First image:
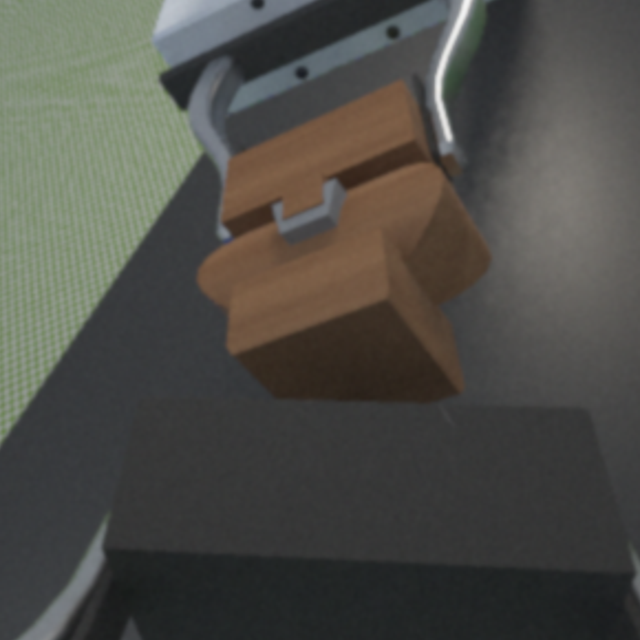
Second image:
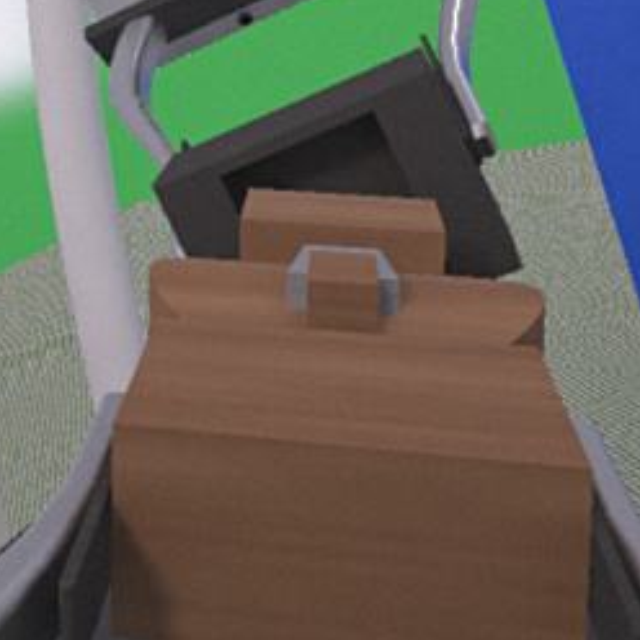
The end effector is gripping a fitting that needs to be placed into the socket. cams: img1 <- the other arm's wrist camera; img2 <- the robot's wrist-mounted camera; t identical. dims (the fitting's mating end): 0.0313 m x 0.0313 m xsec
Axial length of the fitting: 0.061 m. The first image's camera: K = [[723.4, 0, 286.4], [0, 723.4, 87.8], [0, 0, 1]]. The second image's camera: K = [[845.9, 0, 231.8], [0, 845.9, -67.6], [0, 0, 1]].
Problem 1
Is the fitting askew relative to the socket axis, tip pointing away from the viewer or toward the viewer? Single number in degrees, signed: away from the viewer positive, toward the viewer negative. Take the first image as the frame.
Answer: 0

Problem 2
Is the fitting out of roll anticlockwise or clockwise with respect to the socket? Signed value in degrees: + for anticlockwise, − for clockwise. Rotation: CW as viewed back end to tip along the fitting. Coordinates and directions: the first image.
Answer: -27

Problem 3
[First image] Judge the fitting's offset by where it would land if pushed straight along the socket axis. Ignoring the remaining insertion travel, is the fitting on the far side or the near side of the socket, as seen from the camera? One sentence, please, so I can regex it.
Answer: It is on the far side.

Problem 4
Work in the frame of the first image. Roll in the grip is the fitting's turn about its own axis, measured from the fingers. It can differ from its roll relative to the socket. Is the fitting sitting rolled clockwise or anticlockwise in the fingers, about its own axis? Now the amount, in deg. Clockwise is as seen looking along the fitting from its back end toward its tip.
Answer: 2 degrees clockwise

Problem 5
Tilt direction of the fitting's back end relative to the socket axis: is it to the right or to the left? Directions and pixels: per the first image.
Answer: left

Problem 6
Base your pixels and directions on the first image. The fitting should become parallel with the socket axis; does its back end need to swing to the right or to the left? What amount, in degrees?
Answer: 3 degrees right

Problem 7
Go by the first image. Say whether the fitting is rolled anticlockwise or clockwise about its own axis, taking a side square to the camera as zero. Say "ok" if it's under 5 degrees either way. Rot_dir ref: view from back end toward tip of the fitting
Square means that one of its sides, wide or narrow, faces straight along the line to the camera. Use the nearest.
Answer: clockwise
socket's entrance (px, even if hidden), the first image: [354, 476]
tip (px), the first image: [348, 374]
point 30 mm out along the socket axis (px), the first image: [352, 314]
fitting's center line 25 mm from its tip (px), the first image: [341, 266]
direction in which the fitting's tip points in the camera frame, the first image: [-0.02, 0.56, -0.83]
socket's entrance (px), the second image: [332, 221]
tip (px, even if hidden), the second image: [338, 280]
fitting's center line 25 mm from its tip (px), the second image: [339, 359]
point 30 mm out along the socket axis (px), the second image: [322, 296]
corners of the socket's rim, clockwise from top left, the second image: [219, 176], [373, 110], [449, 268], [292, 328]
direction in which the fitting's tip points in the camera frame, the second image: [0.12, -0.05, 0.99]
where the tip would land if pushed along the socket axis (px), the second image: [342, 233]
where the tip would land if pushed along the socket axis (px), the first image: [348, 486]

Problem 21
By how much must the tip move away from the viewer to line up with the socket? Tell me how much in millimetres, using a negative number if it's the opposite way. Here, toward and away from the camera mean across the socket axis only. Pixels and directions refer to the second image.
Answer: -2.1

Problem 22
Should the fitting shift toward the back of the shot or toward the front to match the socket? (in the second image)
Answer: Toward the front
